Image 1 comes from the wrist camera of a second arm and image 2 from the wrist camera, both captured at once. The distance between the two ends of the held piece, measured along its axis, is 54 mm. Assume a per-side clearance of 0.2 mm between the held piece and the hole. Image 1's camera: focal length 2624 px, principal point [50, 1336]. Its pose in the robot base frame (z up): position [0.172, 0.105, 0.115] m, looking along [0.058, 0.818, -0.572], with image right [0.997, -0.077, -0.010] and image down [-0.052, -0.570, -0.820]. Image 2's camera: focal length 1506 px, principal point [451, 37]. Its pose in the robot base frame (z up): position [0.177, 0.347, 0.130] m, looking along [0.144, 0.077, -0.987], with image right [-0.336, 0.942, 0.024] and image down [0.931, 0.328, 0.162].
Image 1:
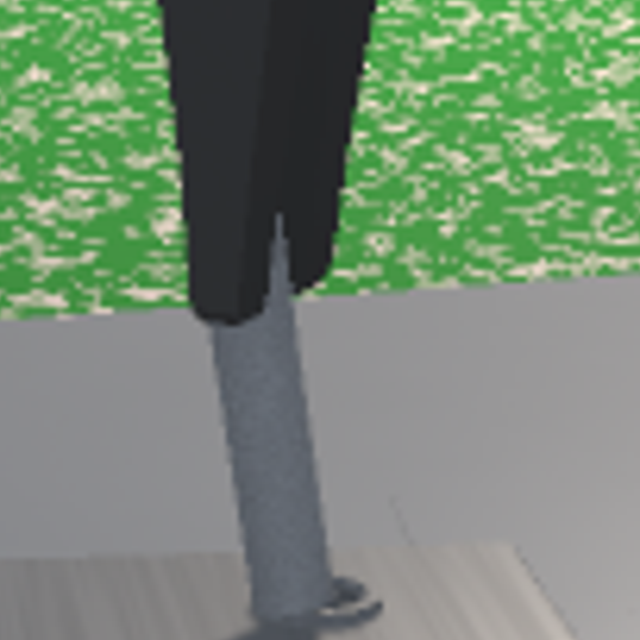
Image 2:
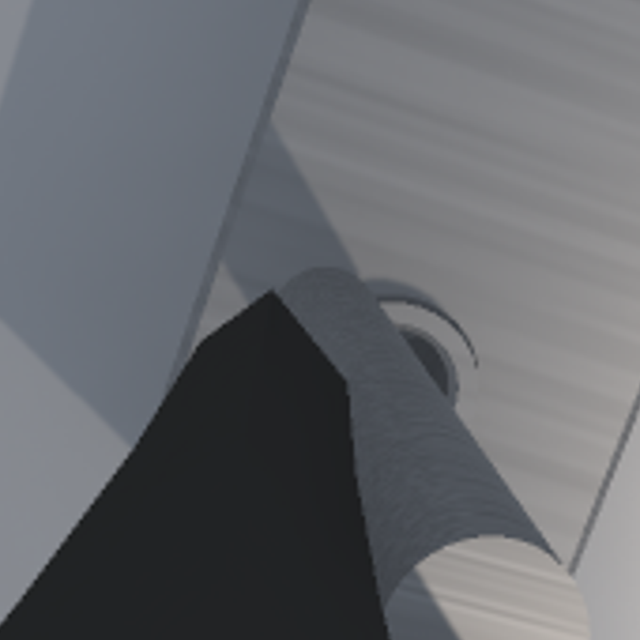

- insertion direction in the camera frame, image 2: [-0.02, -0.16, 0.99]
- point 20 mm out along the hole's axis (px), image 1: [328, 385]
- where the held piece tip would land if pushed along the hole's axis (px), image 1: [293, 614]
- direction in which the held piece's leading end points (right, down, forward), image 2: [-0.19, -0.03, 0.98]

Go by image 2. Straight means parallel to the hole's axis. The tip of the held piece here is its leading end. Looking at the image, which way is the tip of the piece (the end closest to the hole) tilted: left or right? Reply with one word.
left

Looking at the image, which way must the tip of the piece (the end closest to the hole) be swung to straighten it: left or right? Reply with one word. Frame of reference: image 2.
right
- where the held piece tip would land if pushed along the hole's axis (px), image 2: [324, 317]
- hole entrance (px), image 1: [318, 591]

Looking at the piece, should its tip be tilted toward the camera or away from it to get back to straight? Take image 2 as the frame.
toward
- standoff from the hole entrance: 0.10 cm
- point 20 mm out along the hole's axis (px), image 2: [385, 519]
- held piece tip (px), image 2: [323, 322]

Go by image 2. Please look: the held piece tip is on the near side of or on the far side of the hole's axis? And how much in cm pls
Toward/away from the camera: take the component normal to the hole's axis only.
near side, 0.48 cm

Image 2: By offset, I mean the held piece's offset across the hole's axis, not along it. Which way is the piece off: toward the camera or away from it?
Toward the camera, 4.8 mm.
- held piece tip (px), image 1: [294, 604]
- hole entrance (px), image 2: [390, 387]
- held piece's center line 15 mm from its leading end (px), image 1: [270, 447]

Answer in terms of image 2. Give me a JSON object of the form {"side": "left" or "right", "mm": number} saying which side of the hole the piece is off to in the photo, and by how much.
{"side": "left", "mm": 5.2}

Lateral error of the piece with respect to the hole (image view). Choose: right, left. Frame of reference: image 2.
Left
